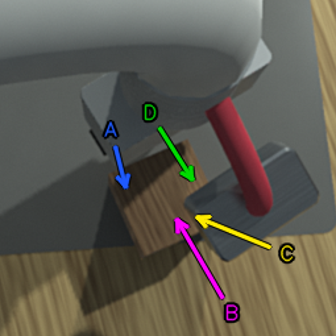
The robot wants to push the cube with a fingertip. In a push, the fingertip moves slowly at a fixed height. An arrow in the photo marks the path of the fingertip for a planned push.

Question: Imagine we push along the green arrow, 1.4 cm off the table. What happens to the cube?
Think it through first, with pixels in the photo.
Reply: The push goes from (160, 128) to (192, 178).
In the photo, it goes mostly down.
The center of mass is at (163, 200).
The push's line passes right of the center of mass.
Pushing down, right of the center of mass, turns it clockwise.
Answer: It slides, and turns clockwise by about 25° (seen from above).
